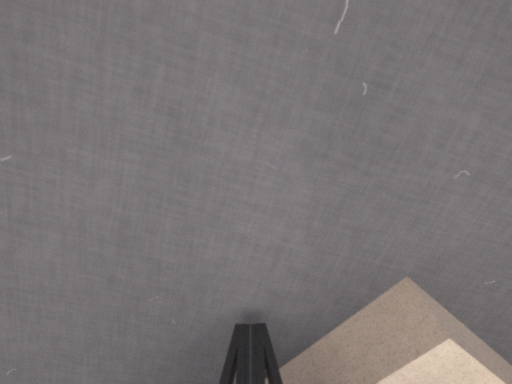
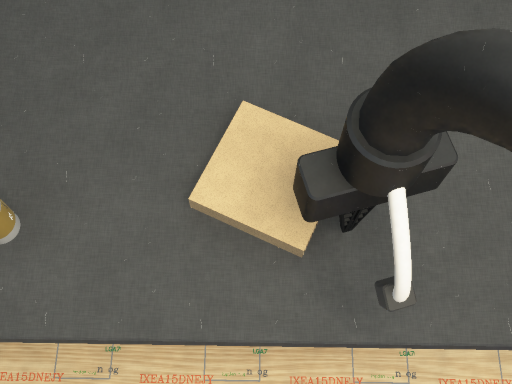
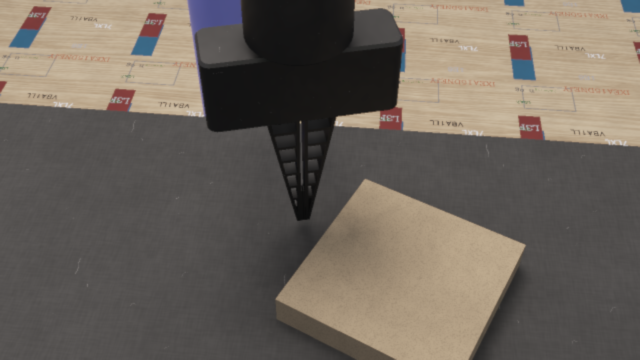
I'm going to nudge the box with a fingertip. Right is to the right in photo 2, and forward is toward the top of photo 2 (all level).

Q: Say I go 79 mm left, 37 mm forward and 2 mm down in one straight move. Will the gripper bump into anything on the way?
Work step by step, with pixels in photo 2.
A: Path of the gripper's tip: (345, 228) to (272, 197)
Height above the table: 8 mm to 6 mm
After 22 mm, a finger hits the box at (320, 213).
Answer: Yes
